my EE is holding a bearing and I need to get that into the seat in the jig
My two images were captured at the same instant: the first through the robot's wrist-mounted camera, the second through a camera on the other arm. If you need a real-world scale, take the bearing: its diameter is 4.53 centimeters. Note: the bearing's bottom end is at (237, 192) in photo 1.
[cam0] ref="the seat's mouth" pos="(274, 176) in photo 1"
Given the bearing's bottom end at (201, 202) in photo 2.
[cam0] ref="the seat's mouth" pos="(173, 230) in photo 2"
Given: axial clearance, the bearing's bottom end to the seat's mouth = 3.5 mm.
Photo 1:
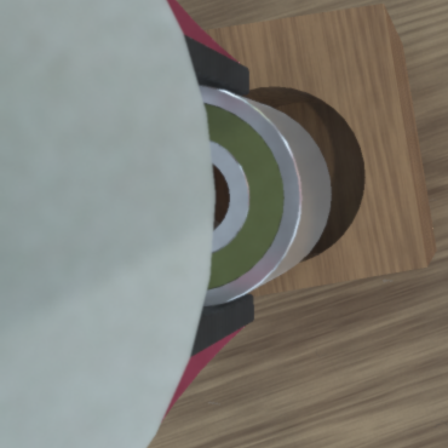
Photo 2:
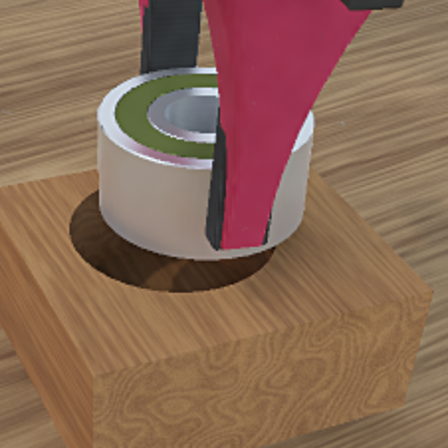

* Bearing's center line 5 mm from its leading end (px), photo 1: (227, 193)
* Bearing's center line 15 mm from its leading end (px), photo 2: (204, 139)
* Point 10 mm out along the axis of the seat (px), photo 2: (175, 189)
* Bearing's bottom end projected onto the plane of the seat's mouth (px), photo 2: (200, 216)
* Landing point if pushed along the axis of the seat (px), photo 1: (244, 192)

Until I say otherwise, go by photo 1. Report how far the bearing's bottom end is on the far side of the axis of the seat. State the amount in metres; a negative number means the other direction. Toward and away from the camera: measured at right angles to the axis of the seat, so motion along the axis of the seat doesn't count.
0.0073

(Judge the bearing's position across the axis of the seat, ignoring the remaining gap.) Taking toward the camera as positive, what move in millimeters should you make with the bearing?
7.3 mm

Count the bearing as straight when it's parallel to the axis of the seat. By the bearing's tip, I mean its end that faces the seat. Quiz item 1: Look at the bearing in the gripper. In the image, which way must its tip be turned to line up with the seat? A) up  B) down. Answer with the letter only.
B

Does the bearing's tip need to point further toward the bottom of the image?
Yes
